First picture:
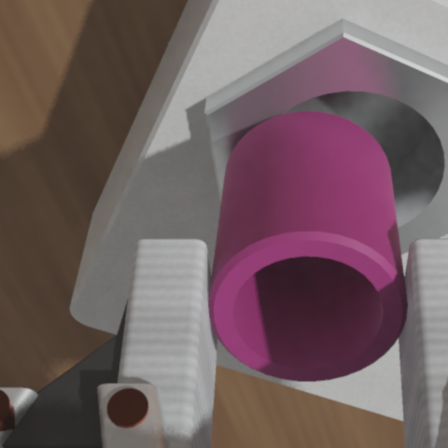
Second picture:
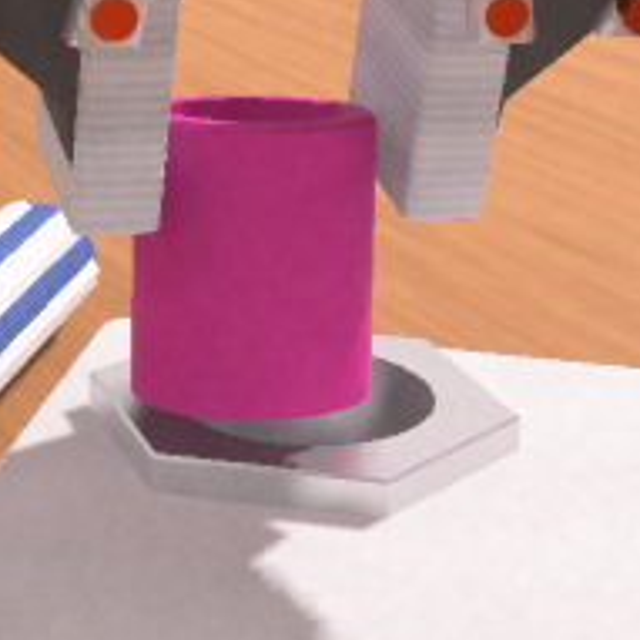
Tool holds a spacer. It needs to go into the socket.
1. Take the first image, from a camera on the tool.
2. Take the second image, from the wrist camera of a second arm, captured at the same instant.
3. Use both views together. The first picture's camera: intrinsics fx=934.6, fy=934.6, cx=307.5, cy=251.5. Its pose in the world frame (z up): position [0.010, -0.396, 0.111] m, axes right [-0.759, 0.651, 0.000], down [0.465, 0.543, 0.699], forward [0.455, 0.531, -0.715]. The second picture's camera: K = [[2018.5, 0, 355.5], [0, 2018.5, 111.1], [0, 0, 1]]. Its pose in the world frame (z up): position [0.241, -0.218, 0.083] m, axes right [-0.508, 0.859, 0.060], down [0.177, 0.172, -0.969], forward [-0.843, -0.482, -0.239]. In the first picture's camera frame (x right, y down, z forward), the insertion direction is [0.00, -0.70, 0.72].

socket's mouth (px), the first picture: (349, 170)
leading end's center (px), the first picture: (307, 184)
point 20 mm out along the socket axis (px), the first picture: (354, 263)
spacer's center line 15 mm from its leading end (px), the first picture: (307, 244)
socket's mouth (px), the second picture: (302, 392)
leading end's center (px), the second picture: (250, 387)
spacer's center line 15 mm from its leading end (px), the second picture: (253, 249)
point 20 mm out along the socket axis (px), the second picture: (312, 215)
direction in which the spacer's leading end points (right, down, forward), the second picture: [-0.02, 0.99, 0.13]
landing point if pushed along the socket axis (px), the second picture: (250, 401)
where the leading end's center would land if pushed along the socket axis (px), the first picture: (307, 178)
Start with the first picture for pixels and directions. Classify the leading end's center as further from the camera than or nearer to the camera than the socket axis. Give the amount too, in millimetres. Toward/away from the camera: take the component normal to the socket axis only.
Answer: further, 1.3 mm
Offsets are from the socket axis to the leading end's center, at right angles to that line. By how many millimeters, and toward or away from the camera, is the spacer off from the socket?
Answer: 1.3 mm away from the camera.
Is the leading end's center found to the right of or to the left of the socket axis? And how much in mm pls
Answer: left, 6.4 mm
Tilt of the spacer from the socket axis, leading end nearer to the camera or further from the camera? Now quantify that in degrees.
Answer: further, 7°
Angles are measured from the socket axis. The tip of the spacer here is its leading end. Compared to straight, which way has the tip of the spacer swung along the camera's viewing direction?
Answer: Away from the camera
